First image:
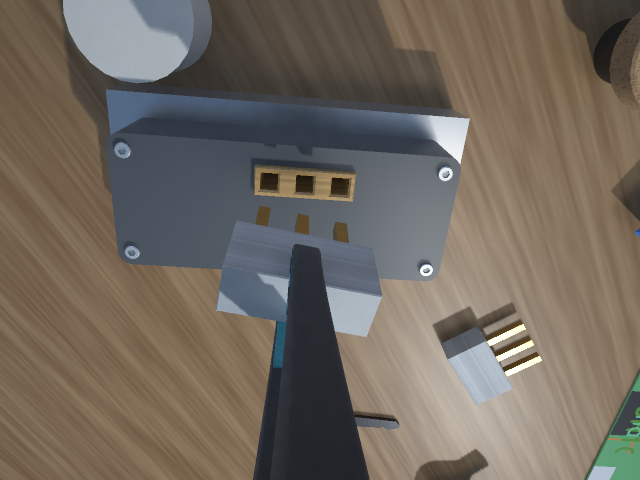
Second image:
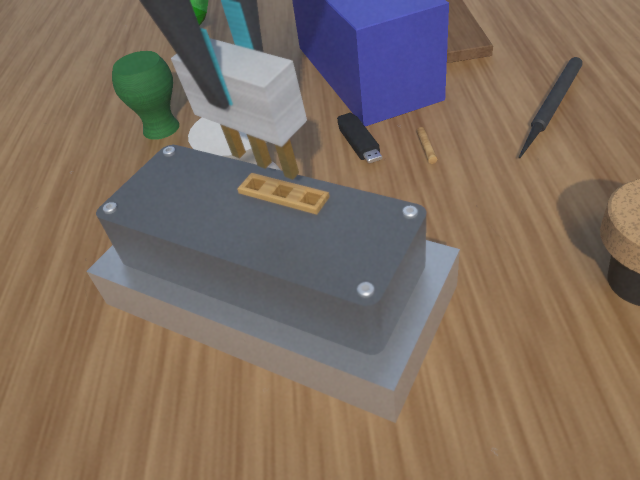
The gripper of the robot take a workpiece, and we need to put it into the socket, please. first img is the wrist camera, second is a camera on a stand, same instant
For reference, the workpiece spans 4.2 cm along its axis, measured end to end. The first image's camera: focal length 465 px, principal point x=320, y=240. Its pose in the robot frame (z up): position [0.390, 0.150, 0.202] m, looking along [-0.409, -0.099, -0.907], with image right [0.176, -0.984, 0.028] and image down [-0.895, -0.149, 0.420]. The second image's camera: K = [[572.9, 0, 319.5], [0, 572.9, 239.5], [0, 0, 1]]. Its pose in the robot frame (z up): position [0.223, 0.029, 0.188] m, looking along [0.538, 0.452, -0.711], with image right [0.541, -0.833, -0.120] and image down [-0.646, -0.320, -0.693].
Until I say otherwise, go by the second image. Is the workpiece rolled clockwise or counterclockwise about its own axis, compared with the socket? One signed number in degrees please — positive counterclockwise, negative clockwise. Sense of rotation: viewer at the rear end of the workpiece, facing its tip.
-9

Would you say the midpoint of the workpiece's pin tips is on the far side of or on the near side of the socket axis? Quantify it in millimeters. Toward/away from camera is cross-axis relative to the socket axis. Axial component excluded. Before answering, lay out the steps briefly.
The second image: tip at x=264, y=164, socket at x=282, y=189
The first image: tip at x=302, y=219, socket at x=304, y=184
Let g be the gap along the axis, d the offset away from the second image's camera, and s the offset to the right in the second image
s ≈ -4.0 mm
In the second image it looks 9.8 mm out along the axis: 0.77 g + 0.64 d + 0.01 s = 9.8
In the first image it looks 10.8 mm out along the axis: 0.31 g - 0.77 d - 0.55 s = 10.8
Solving: g = 16.5 mm, d = -4.5 mm
So: near side, 4.5 mm

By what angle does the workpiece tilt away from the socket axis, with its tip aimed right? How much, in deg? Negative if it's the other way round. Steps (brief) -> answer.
Tip at x=264, y=164
30 mm back along its center line: x=240, y=92
If it were straight, that would be at x=246, y=87
The difference has a component of 6.7 px left
At about 3.28 px/mm, that's 6.7 / 3.28 = 2.0 mm
Its rear end leans asin(2.0 / 30) = 4° that way, so its tip points right
So: +4

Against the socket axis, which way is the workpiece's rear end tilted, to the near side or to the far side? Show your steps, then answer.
If it were straight, the workpiece would be seen about 53° from end-on
It's seen about 49° from end-on
Its rear end leans 53 - 49 = 4° to the near side, so its tip points to the far side
So: near side
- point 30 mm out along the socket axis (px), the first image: x=304, y=218
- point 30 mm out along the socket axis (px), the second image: x=267, y=121
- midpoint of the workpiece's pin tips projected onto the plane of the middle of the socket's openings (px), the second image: x=273, y=199
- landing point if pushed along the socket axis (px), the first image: x=302, y=201

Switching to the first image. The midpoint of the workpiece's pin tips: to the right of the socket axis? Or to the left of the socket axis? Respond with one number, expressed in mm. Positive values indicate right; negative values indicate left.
-0.6
